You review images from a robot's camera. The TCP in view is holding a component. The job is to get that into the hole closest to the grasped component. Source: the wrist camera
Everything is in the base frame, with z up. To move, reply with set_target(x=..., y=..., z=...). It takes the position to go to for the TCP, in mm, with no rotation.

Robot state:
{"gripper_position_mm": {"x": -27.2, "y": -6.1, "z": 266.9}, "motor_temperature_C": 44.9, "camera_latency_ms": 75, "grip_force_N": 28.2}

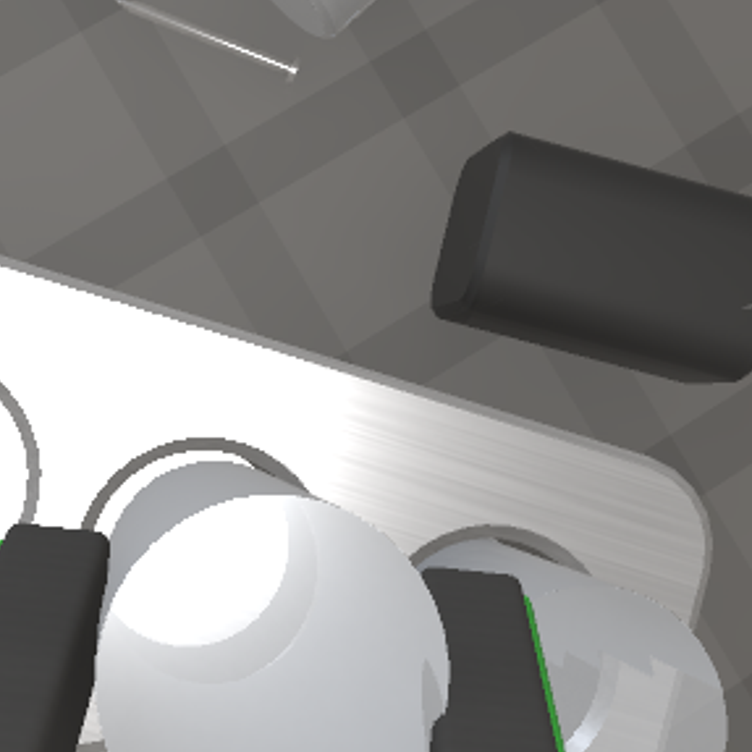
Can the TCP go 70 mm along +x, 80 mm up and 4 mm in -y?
set_target(x=42.8, y=-10.1, z=346.9)

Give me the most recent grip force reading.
28.2 N
